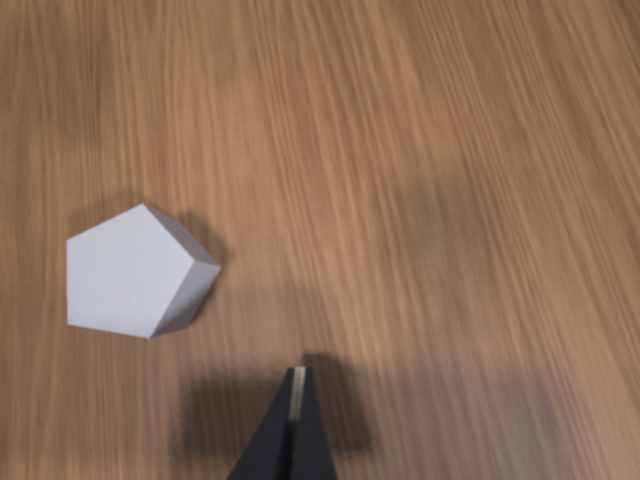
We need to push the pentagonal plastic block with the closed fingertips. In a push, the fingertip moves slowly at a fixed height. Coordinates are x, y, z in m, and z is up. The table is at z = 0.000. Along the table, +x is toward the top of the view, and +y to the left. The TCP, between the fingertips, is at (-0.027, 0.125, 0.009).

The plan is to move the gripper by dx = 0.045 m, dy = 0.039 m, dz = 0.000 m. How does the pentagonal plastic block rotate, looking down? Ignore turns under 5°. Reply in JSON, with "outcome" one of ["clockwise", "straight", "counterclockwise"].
{"outcome": "counterclockwise"}

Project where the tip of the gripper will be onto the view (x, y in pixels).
(200, 252)

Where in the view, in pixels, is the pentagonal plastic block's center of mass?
(146, 274)
